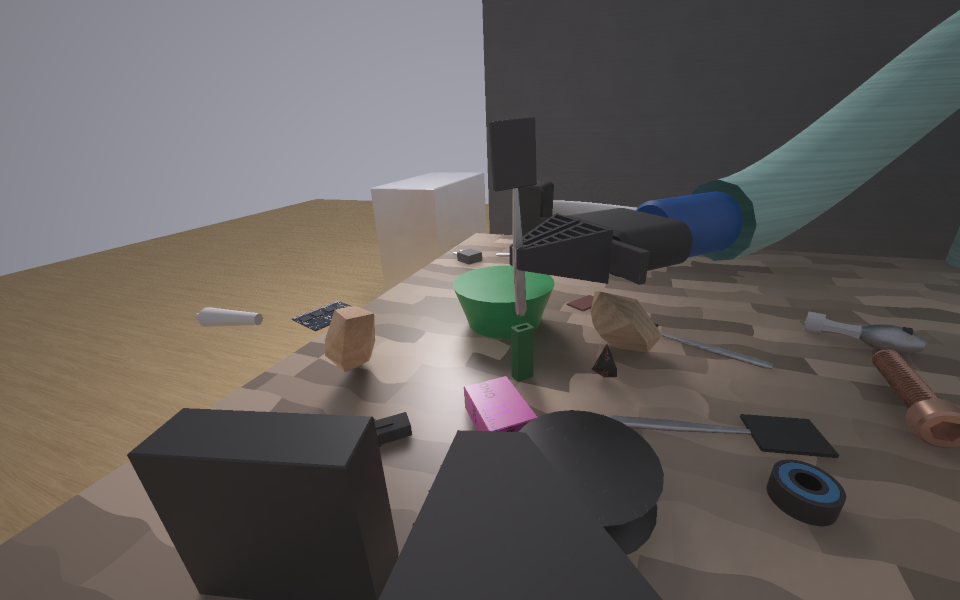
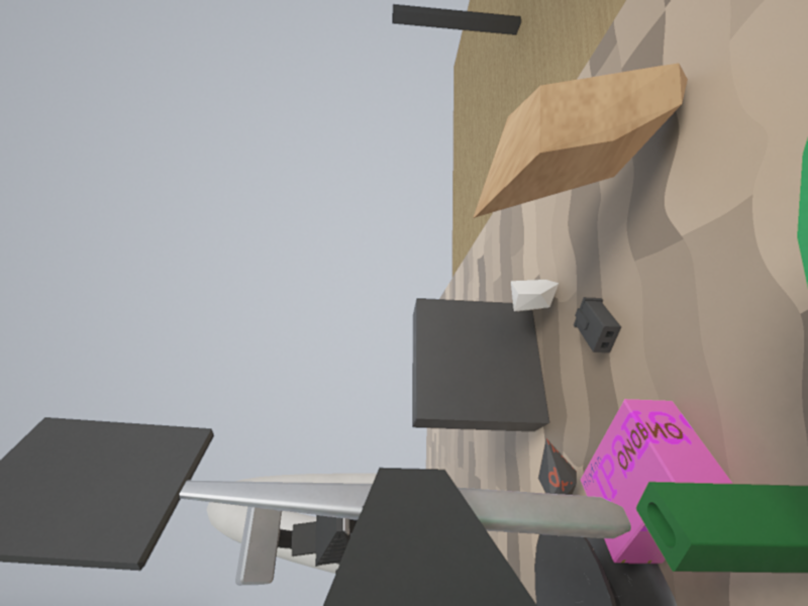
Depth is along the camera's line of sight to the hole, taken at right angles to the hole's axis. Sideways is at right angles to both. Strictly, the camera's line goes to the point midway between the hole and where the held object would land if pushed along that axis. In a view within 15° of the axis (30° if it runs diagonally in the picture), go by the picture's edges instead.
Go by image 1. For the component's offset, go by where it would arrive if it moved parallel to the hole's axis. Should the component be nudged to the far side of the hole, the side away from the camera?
No

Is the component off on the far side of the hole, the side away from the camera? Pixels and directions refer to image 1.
Yes

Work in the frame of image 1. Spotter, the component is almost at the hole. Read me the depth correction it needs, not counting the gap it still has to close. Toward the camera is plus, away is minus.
+2.1 mm

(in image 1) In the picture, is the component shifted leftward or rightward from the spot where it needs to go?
It's shifted leftward.

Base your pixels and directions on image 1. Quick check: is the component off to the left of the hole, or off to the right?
It's off to the left.

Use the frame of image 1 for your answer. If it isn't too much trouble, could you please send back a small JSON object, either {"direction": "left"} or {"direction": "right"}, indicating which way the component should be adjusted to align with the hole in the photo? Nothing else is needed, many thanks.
{"direction": "right"}

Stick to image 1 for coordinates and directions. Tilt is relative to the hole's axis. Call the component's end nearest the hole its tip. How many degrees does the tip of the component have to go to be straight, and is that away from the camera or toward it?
2°, toward the camera

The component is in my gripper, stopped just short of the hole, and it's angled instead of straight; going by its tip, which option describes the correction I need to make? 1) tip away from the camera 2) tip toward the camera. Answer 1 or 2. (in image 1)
2

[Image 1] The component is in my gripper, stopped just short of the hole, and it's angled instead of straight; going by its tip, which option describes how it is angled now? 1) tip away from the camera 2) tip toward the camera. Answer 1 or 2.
1

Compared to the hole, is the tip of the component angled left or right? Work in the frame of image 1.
Right.

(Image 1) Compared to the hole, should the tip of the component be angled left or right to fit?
Left.

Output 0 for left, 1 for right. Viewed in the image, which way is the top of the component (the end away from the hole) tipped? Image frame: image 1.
0

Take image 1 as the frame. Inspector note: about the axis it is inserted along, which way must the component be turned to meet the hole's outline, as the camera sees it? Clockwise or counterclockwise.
counterclockwise
